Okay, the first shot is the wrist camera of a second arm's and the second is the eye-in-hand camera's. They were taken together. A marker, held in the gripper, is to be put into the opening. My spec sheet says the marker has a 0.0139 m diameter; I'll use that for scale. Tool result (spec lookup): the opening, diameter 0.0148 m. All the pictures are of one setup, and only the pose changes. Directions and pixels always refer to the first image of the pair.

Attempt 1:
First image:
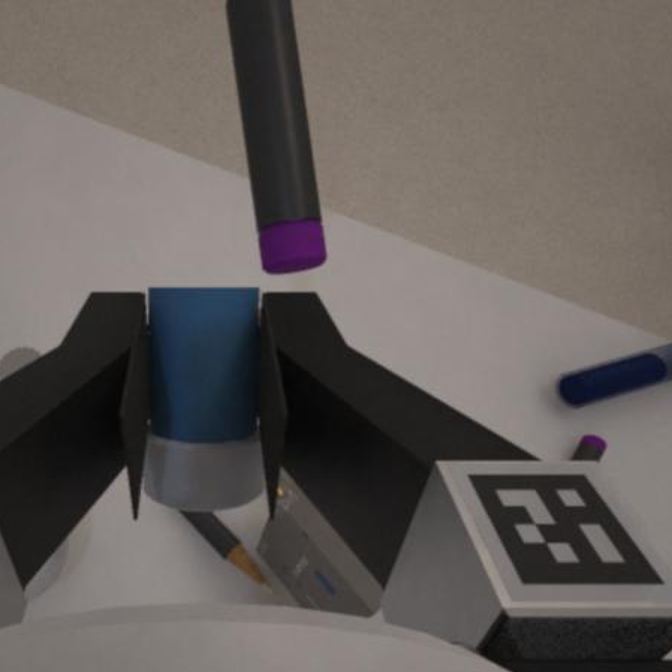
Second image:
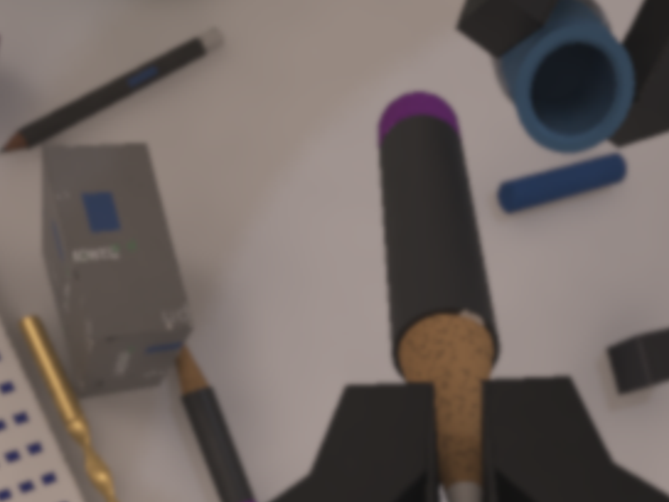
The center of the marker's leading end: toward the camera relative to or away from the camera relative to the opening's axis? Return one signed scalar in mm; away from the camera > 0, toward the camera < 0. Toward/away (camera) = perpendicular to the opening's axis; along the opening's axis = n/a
20
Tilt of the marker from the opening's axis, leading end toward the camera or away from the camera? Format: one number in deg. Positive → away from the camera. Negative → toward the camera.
-7
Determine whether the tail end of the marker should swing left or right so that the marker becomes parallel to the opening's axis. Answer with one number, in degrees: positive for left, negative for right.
-9
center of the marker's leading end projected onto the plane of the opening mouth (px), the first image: (294, 287)
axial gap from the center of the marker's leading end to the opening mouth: 4 mm

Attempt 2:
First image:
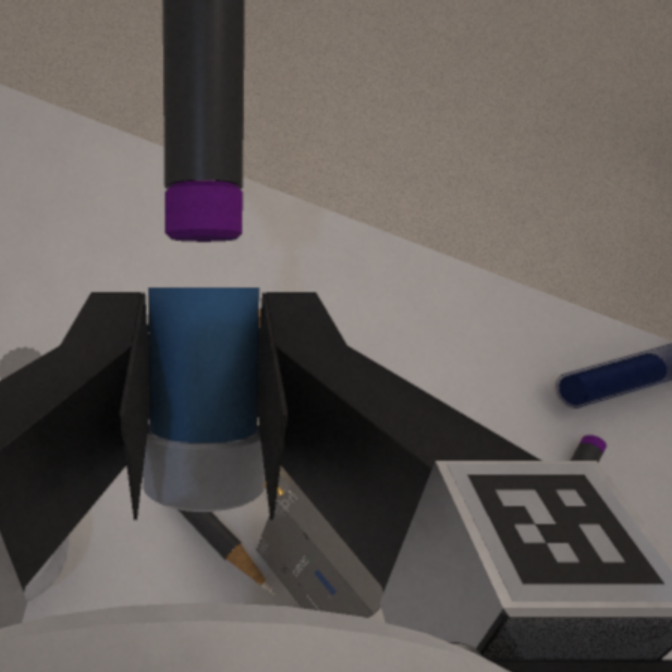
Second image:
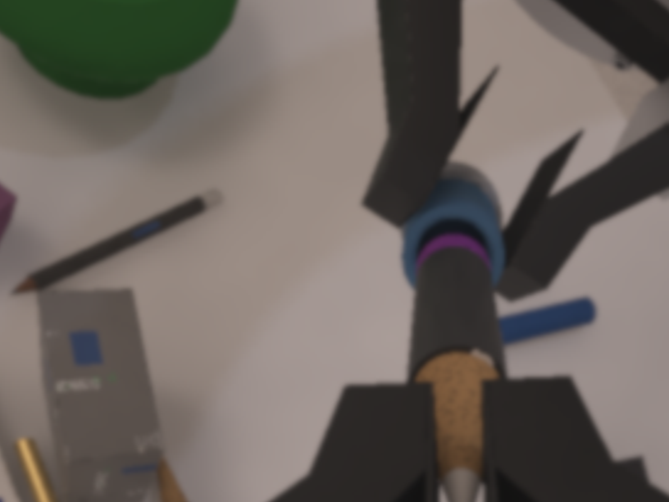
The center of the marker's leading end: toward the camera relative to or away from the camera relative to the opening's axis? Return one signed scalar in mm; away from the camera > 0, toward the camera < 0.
0
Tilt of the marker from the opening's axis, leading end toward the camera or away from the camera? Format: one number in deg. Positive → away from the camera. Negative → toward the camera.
0
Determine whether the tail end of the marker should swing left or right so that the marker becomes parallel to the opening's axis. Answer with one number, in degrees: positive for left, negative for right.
0
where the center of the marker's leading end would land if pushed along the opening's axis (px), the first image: (203, 287)
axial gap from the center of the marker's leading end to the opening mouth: 9 mm

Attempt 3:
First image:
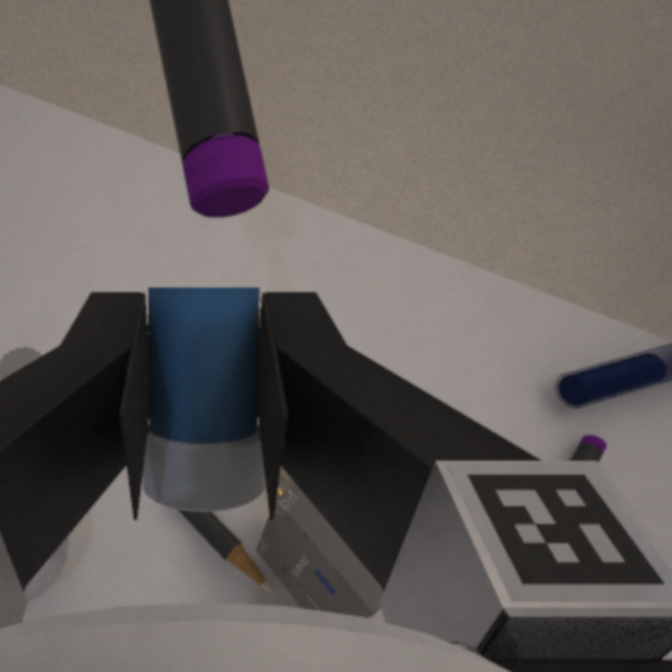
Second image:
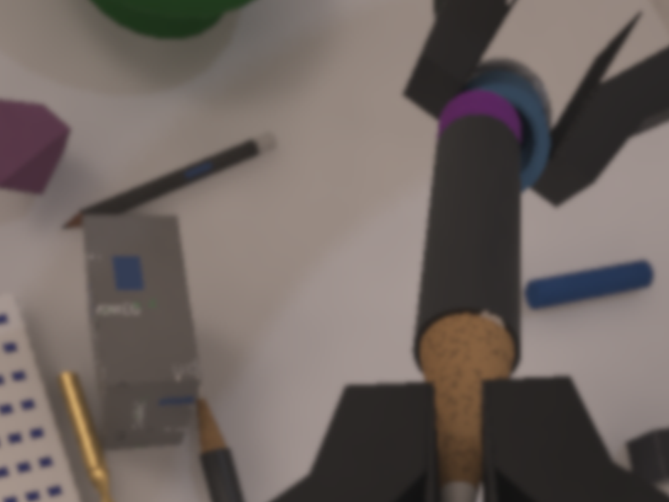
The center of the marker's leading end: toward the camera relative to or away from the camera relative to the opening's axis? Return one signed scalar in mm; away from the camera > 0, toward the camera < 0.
-3
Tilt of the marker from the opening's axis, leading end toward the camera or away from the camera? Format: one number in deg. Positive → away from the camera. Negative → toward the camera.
-15
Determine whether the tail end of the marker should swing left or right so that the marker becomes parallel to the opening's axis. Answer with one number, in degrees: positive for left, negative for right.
-11
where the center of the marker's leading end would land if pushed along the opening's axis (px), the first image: (230, 287)
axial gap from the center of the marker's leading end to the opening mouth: 14 mm

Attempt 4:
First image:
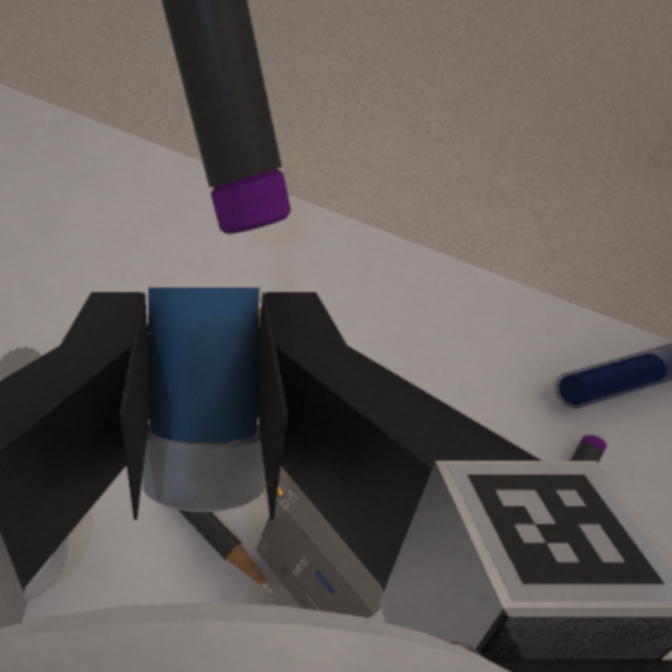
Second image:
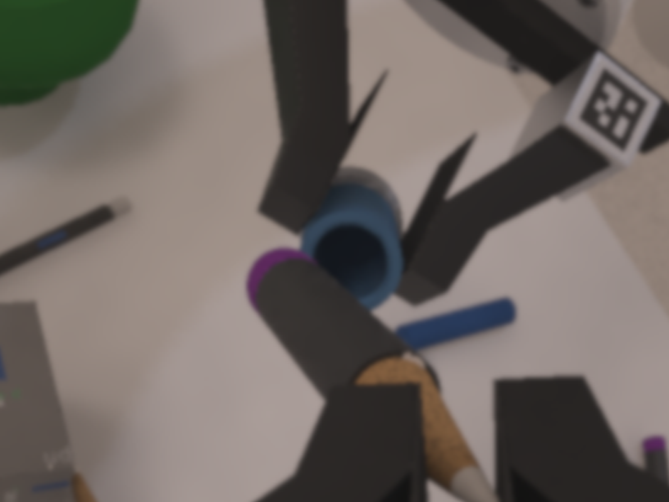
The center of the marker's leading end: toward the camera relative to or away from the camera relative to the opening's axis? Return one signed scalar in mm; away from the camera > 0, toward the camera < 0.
7
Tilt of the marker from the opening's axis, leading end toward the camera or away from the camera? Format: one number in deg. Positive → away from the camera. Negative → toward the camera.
11
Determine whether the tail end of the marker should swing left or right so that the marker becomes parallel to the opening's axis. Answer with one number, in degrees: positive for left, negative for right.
-15
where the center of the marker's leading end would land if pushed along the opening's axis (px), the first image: (255, 287)
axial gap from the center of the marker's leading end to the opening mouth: 12 mm
